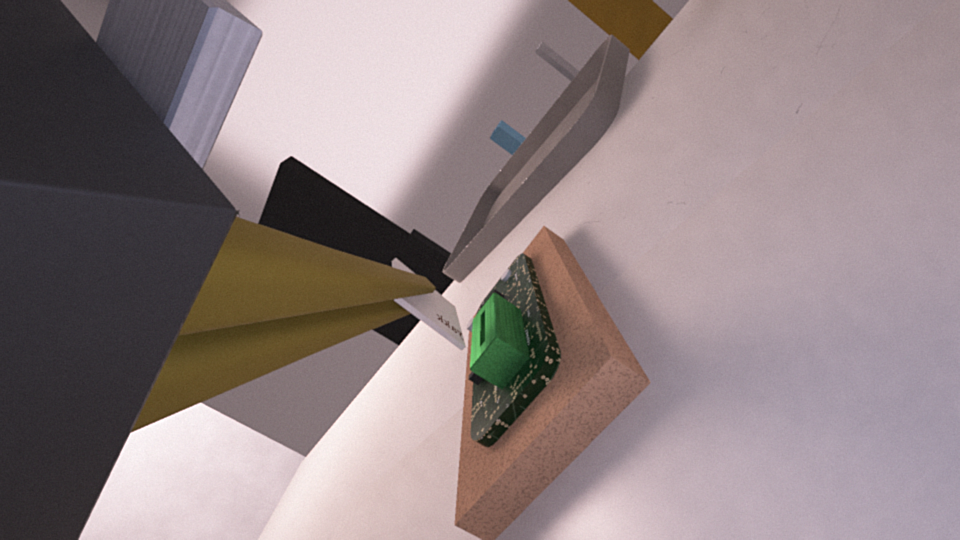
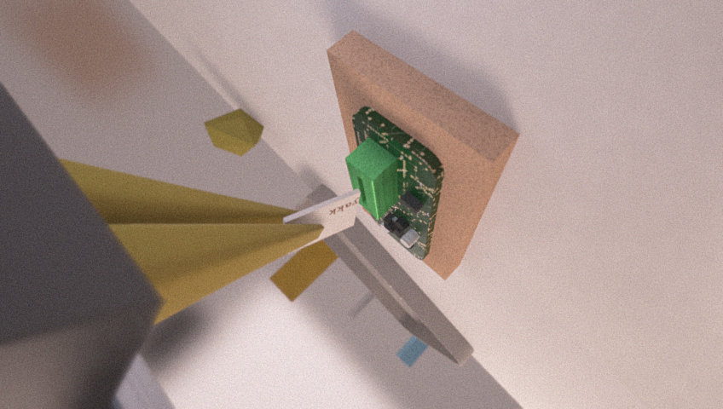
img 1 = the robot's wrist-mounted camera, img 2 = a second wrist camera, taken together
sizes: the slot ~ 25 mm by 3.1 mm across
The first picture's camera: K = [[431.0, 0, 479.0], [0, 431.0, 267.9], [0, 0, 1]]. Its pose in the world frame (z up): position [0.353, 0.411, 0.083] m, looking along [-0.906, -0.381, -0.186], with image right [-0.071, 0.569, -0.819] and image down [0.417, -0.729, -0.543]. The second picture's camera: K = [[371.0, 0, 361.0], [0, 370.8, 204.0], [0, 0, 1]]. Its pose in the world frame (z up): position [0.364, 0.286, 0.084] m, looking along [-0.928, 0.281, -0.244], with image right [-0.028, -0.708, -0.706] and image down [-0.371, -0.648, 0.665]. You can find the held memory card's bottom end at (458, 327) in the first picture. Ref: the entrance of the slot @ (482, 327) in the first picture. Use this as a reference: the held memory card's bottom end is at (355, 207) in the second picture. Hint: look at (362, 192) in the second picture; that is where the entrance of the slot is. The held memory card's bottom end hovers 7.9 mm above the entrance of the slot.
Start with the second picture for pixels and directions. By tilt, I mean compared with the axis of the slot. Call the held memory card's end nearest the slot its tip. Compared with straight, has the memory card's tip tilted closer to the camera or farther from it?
Farther from the camera.

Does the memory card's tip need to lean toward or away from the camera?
It needs to lean toward the camera.

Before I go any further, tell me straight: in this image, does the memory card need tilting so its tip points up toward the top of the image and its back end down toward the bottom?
Yes

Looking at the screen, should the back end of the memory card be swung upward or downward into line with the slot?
downward

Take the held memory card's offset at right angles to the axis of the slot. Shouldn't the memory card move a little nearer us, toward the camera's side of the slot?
No

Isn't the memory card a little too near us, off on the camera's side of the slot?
Yes
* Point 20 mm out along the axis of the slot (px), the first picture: (437, 298)
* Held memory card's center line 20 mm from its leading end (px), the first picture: (420, 297)
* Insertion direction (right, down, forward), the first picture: [0.82, 0.54, 0.19]
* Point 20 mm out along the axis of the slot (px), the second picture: (329, 223)
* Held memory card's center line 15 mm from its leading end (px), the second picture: (324, 221)
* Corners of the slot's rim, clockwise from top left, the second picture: (356, 175), (362, 179), (367, 206), (362, 202)
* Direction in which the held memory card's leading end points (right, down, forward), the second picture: [0.85, -0.36, 0.39]
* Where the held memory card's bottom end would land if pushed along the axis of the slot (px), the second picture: (369, 195)
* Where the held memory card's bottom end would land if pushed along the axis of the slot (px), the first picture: (476, 338)

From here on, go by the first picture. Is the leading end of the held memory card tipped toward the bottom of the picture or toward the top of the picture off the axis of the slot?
Down

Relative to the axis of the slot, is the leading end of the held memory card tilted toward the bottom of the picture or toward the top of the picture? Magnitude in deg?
Down, 5°
